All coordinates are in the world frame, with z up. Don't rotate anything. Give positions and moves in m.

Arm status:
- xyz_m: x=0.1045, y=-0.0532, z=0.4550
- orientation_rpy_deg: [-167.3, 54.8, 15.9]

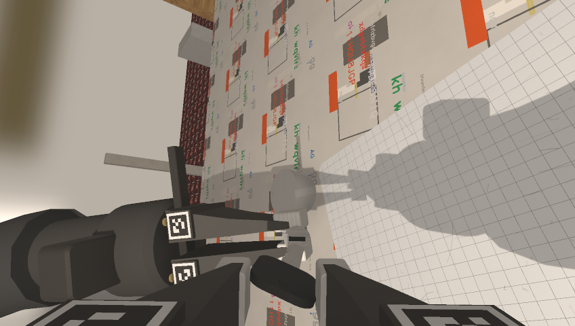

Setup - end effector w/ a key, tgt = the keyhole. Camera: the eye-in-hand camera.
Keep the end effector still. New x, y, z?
x=0.1045, y=-0.0532, z=0.4550
